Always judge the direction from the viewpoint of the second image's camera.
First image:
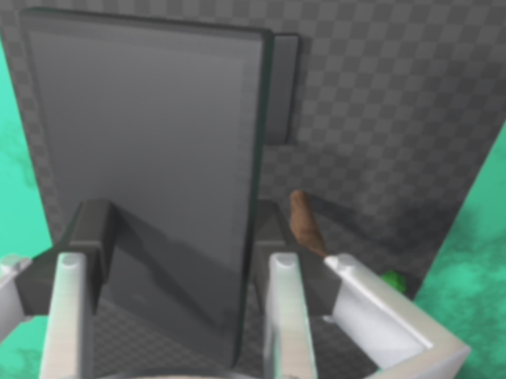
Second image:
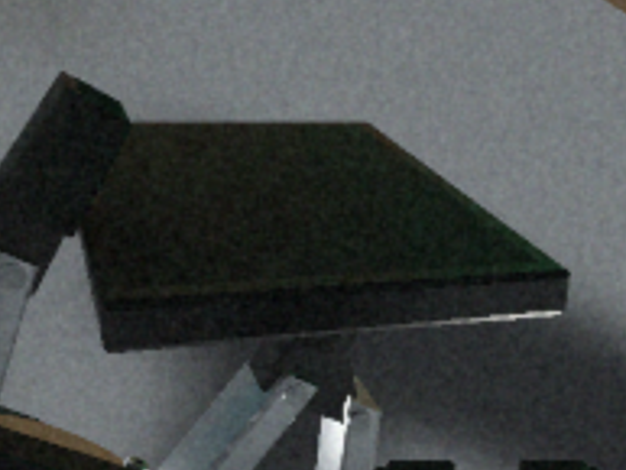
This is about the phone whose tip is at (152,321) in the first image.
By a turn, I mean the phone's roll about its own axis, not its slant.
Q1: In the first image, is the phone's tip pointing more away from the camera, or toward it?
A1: Away
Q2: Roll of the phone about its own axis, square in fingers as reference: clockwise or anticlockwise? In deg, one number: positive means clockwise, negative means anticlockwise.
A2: -30.7
